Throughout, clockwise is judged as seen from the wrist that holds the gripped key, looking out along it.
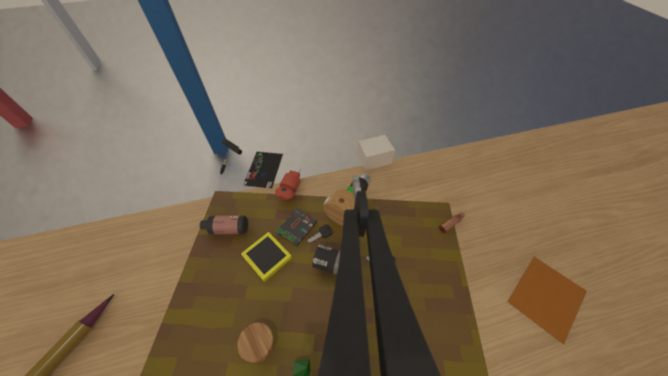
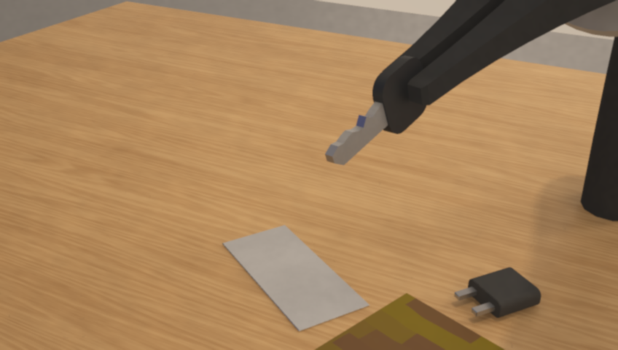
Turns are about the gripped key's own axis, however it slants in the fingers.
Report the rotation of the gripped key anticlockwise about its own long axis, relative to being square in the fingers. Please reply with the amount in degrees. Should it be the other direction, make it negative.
-5.3
